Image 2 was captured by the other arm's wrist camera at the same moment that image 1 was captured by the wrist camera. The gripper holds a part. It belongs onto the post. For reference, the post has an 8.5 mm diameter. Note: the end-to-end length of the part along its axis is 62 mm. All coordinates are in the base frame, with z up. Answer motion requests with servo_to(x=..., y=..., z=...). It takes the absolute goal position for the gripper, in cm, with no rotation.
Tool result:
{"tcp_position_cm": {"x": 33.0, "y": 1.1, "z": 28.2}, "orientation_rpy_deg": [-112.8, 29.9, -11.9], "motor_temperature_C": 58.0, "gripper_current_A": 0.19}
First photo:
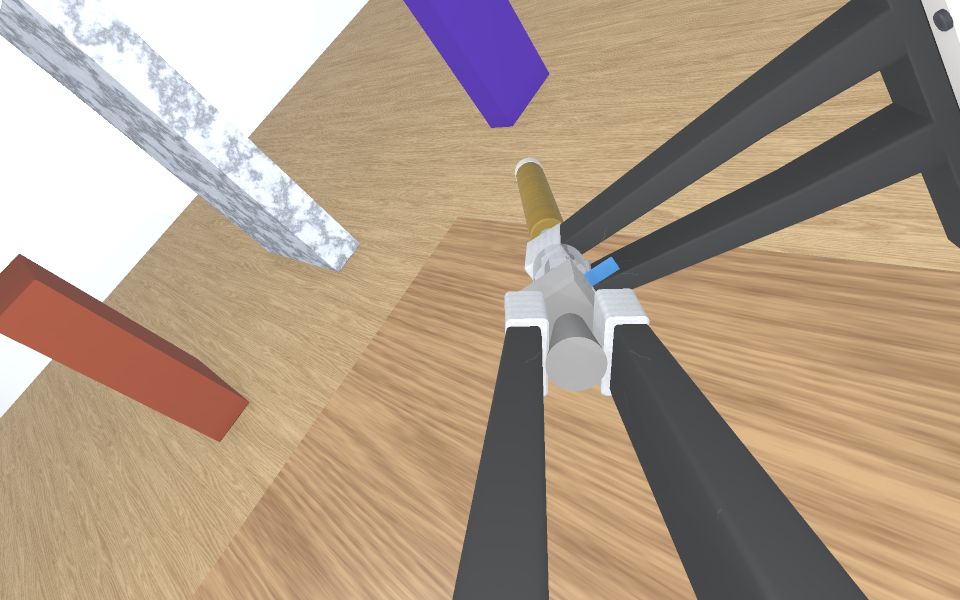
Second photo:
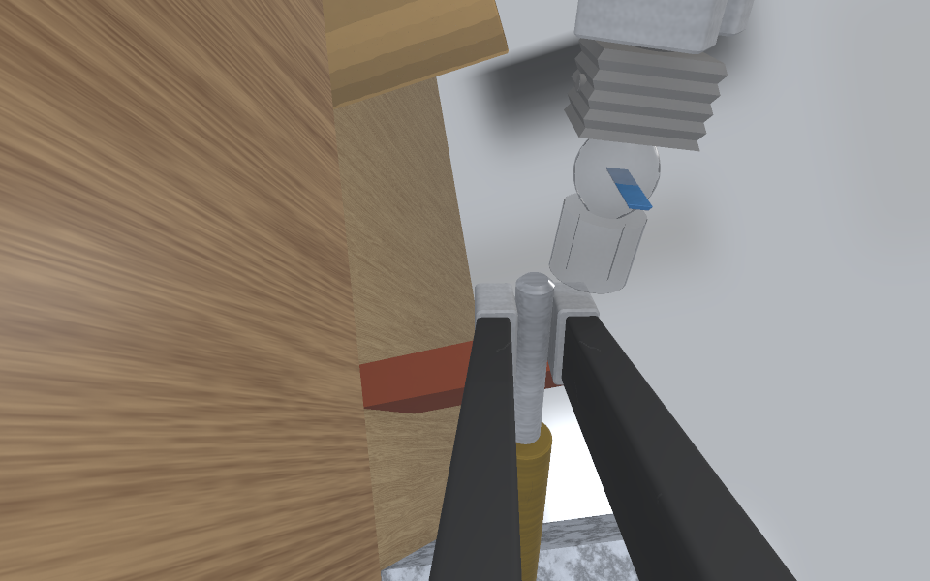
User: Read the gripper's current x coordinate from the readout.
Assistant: 33.0 cm
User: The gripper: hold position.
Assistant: servo_to(x=33.0, y=1.1, z=28.2)
